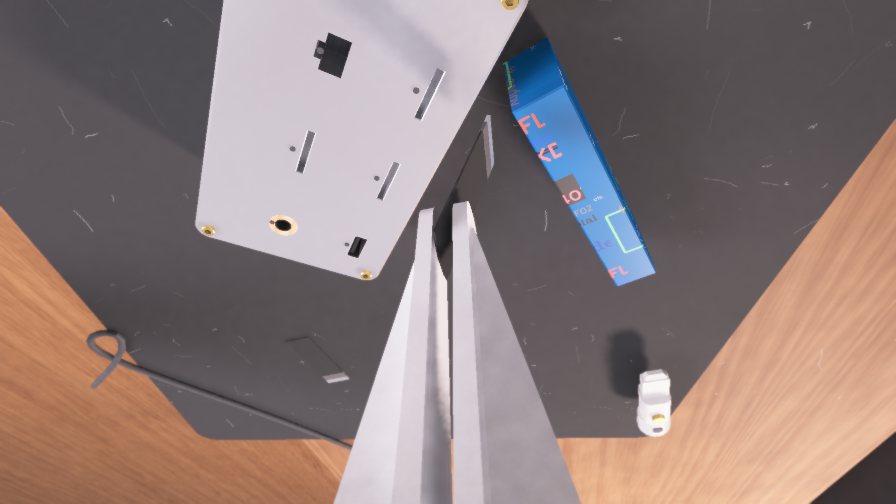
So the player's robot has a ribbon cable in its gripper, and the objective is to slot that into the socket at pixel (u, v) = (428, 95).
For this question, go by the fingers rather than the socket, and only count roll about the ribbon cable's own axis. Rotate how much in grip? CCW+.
+6.5°

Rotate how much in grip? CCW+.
+6.5°

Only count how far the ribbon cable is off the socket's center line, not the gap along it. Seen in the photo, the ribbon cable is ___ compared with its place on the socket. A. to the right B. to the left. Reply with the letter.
A

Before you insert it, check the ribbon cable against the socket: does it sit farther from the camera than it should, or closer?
Farther

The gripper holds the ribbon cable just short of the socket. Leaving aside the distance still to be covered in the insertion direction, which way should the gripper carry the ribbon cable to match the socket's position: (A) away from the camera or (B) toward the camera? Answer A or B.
B

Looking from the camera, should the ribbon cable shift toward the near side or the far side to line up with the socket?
Near side

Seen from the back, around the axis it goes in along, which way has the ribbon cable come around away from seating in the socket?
Counterclockwise

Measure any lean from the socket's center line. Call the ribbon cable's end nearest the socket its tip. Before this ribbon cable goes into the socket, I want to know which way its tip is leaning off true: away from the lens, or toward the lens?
Away from the lens

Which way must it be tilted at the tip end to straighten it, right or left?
left

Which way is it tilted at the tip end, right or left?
right
